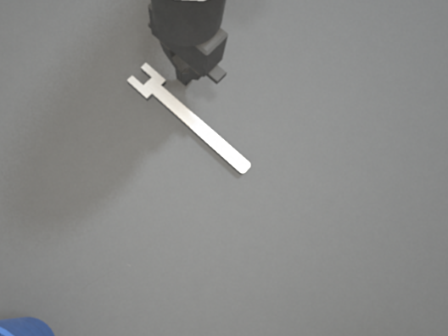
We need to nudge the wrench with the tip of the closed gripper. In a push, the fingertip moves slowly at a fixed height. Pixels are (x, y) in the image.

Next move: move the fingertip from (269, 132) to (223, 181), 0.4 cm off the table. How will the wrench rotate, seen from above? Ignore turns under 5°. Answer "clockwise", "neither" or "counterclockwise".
clockwise
